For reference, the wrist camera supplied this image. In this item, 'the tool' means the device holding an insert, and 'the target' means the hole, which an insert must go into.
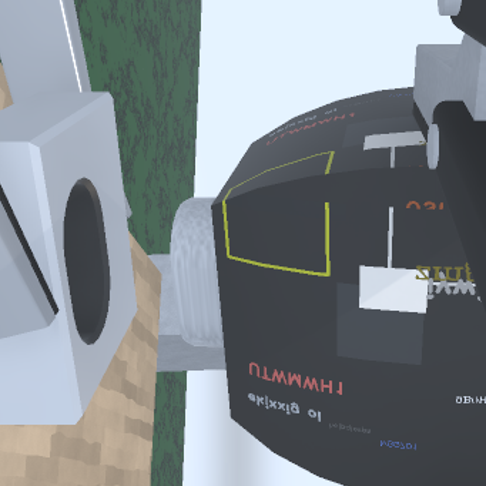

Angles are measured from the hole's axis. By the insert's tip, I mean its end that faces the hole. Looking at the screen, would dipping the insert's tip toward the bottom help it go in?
Yes

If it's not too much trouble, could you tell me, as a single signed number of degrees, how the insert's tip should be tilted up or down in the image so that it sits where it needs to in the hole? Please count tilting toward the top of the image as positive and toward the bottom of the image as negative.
-2°

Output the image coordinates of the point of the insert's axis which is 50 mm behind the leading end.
(467, 281)

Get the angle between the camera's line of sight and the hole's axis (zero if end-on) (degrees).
71°

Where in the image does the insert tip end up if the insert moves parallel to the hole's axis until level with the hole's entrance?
(74, 272)

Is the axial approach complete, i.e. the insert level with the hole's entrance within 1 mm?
No

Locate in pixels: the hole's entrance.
(89, 262)

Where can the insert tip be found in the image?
(188, 272)

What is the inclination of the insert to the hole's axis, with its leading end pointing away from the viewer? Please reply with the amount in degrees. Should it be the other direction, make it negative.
6

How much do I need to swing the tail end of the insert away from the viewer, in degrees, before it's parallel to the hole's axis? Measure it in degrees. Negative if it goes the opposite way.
6

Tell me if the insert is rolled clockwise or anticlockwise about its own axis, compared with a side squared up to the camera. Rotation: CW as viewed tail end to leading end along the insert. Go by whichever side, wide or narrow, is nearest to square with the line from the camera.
Anticlockwise

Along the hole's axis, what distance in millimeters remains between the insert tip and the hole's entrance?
20.7 mm

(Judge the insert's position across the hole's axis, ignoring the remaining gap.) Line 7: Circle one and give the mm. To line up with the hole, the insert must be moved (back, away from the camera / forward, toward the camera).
Back, away from the camera, 8.1 mm

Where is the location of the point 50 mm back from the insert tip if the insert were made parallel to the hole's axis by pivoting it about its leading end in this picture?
(463, 272)

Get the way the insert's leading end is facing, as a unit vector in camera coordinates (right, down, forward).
[-0.99, -0.03, 0.10]
